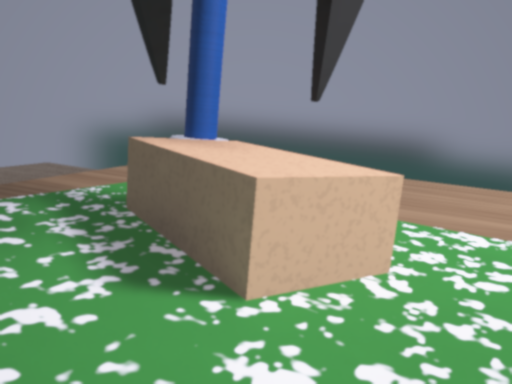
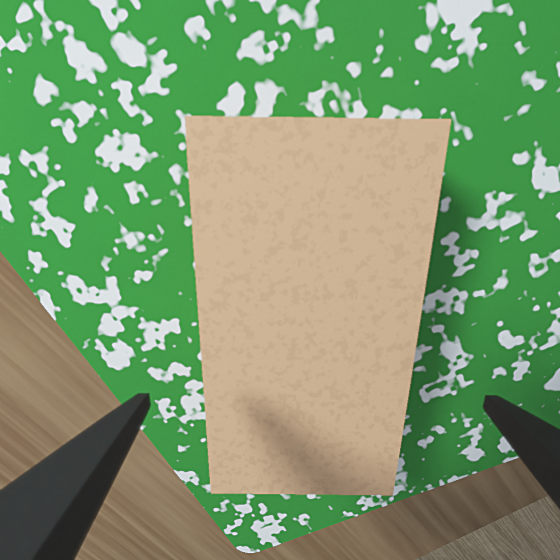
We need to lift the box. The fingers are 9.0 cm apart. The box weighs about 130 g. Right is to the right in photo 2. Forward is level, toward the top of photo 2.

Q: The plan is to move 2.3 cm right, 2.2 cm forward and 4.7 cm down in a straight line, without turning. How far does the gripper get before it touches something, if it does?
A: About 3.7 cm
